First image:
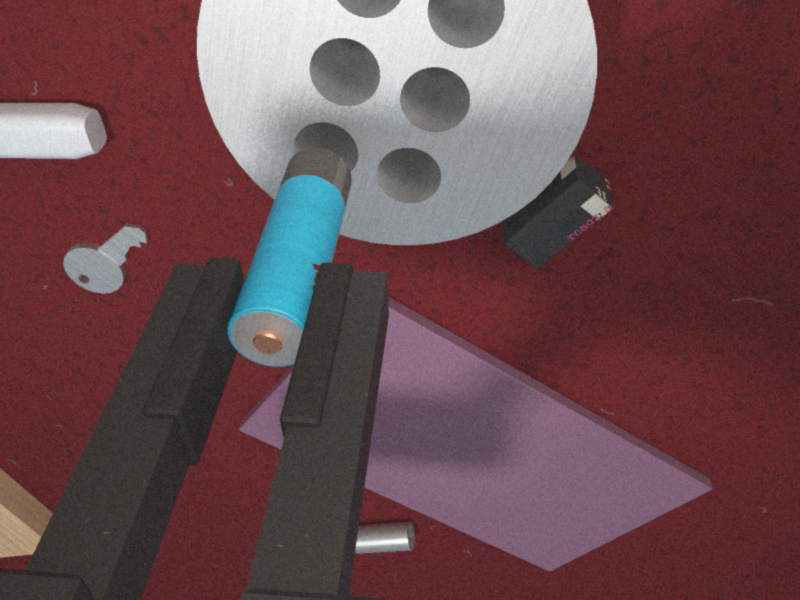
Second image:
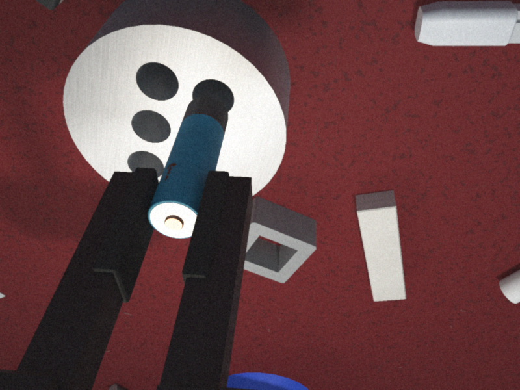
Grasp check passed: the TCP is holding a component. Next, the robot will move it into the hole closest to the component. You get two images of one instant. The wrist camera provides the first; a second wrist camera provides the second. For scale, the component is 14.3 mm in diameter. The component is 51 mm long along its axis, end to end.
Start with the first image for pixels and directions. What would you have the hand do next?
It's lined up and straight, so push it straight in.
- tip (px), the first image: (319, 175)
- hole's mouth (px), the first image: (325, 152)
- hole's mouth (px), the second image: (213, 98)
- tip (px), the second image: (207, 114)
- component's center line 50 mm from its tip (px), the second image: (174, 220)
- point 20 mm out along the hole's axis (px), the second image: (203, 131)
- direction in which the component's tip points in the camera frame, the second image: [0.09, -0.68, 0.72]
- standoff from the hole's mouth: 0.0099 m
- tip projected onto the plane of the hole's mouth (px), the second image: (212, 98)
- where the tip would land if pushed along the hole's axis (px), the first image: (327, 151)
